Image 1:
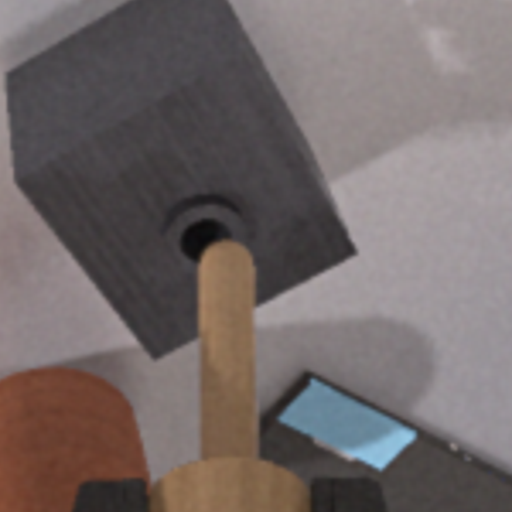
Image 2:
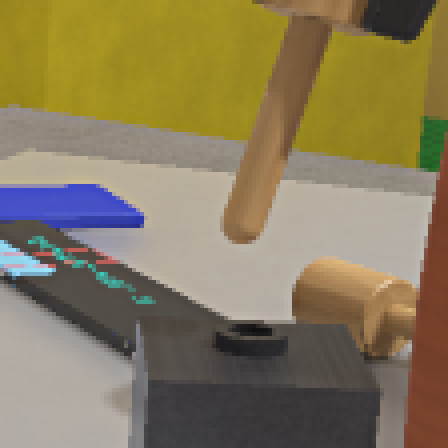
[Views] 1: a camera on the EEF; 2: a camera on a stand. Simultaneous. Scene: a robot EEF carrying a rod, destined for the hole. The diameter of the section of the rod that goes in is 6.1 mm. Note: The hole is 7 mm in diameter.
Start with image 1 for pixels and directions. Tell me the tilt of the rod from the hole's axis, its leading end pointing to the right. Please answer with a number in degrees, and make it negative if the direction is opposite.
13
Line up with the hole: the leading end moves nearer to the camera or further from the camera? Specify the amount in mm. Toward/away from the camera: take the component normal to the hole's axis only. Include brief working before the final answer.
Image 1: leading end at (226, 247), hole at (205, 240)
Image 2: leading end at (235, 243), hole at (251, 330)
Let g be the gap along the axis, d the offset away from image 1's camera, and s the offset to the right in image 1
s ≈ 2.2 mm
In image 1 it looks 1.4 mm out along the axis: 0.58 g + 0.81 d - 0.01 s = 1.4
In image 2 it looks 12.3 mm out along the axis: 0.97 g + 0.26 d + 0.03 s = 12.3
Solving: g = 15.0 mm, d = -9.0 mm
So: 9.0 mm further
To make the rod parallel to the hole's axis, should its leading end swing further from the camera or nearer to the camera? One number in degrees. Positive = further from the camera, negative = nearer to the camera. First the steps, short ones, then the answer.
Leading end at (226, 247)
30 mm back along its center line: (228, 471)
If it were straight, that would be at (280, 420)
The difference has a component of 43.1 px further from the camera
At about 7.07 px/mm, that's 43.1 / 7.07 = 6.1 mm
Its back end leans asin(6.1 / 30) = 12° that way, so its leading end points nearer to the camera
So: 12
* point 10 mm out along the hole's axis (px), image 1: (219, 286)
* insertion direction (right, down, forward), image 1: [-0.16, -0.62, 0.77]
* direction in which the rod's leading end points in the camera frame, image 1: [0.00, -0.80, 0.59]
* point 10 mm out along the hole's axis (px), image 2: (257, 265)
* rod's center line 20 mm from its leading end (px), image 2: (282, 109)
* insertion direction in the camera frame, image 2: [-0.02, 0.95, 0.32]
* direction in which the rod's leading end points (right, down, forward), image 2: [-0.29, 0.94, 0.20]
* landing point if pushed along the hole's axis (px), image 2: (227, 344)
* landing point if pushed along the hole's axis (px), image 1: (205, 179)
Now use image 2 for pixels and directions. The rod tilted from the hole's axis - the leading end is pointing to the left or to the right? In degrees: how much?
14 deg left
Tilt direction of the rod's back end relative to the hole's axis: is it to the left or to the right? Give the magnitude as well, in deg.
14 deg right
